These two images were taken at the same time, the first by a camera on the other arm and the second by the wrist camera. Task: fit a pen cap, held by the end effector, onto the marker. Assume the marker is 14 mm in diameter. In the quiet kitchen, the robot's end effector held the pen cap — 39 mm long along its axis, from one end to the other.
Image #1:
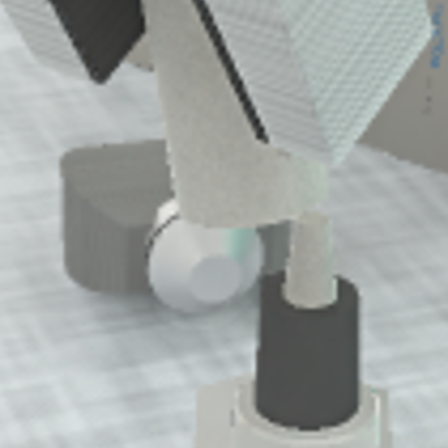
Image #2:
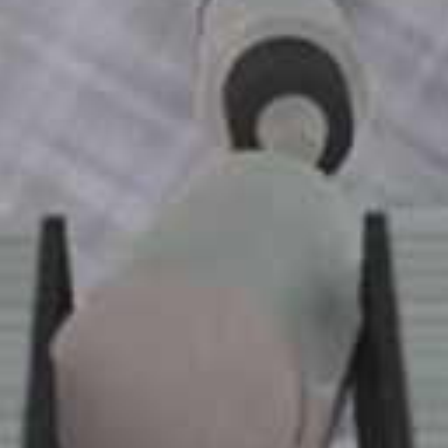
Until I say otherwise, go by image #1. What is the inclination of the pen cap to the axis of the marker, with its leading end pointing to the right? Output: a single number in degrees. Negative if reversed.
9
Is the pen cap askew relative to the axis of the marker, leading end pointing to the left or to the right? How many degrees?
Right, 9 degrees
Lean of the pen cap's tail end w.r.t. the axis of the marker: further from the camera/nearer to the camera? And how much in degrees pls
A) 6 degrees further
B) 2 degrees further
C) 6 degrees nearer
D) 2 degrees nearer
A
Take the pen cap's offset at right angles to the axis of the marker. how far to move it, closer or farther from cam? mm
farther, 4.3 mm
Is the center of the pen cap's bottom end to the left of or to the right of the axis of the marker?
Left
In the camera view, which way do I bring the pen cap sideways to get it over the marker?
To the right
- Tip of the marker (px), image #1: (312, 219)
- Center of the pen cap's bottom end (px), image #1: (253, 201)
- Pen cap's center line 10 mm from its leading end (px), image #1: (241, 124)
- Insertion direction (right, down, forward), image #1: [-0.03, 0.88, 0.48]
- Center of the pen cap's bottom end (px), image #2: (262, 246)
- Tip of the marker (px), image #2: (297, 153)
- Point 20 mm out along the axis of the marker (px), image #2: (308, 205)
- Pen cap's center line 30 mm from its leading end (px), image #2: (197, 355)
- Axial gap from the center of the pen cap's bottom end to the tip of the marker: 4.6 mm
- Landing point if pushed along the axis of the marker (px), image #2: (261, 234)
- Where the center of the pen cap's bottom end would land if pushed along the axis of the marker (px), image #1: (252, 233)
